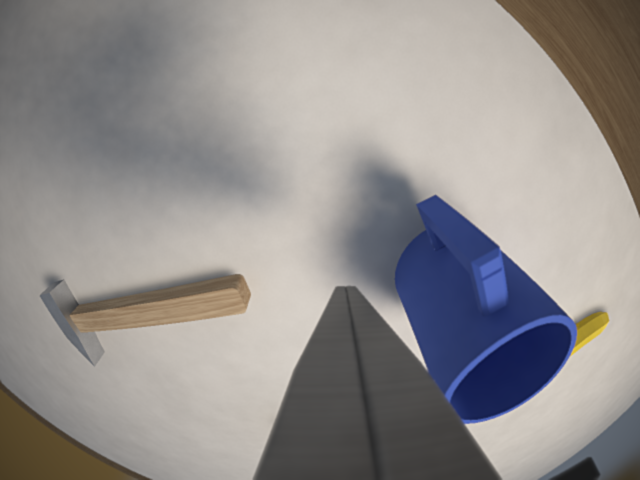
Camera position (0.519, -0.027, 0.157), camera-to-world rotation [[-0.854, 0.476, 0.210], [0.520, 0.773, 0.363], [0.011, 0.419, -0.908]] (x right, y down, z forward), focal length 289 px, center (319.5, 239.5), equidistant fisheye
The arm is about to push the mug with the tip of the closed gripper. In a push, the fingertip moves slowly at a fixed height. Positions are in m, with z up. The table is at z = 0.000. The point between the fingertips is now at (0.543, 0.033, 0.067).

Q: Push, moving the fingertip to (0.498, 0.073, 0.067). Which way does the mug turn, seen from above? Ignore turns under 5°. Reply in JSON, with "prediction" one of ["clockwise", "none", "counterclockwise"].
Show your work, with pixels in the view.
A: The push goes from (345, 291) to (474, 306).
In the view, it goes mostly right.
The center of mass is at (468, 300). Projected to the push's height, it's at (488, 329).
The push's line passes above the center of mass.
Pushing right, above the center of mass, turns it clockwise.
Answer: {"prediction": "clockwise"}
